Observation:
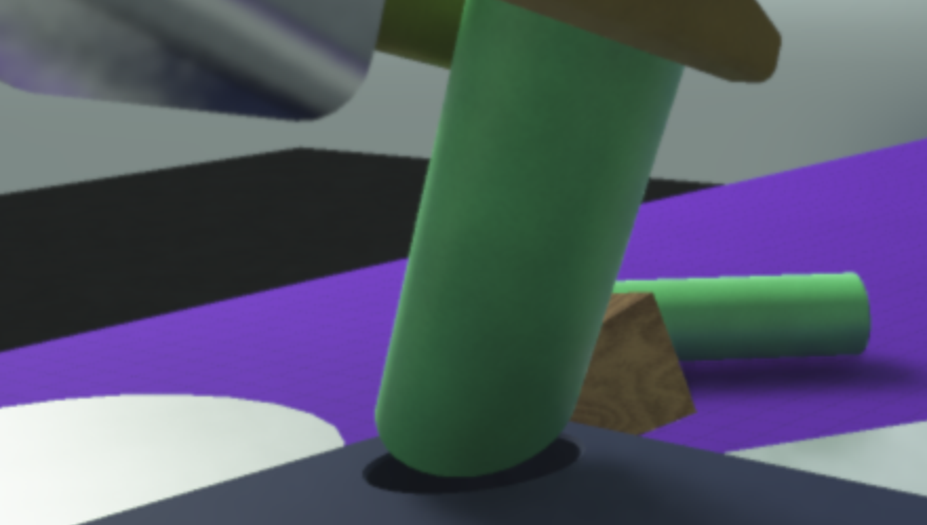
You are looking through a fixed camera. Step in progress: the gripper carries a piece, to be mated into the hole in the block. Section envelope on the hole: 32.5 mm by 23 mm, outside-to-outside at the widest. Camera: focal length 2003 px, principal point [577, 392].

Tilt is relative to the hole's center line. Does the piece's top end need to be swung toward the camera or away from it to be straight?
The top end needs to be swung away from the camera.
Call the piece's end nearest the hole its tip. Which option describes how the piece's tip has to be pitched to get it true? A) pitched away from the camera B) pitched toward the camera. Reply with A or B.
B
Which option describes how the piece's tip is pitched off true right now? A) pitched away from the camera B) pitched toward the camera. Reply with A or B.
A
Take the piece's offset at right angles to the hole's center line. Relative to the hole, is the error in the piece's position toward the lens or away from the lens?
Away from the lens
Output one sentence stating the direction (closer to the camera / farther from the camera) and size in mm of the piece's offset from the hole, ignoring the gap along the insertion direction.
The piece is 3.1 mm farther from the camera.
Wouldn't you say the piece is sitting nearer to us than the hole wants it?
No
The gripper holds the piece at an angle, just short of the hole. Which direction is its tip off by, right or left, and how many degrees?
Left, 11.8 degrees
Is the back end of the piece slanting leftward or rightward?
It slants rightward.
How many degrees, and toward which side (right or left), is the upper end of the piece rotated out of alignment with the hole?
11.8° to the right
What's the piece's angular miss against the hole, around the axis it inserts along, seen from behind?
4.2 degrees counterclockwise
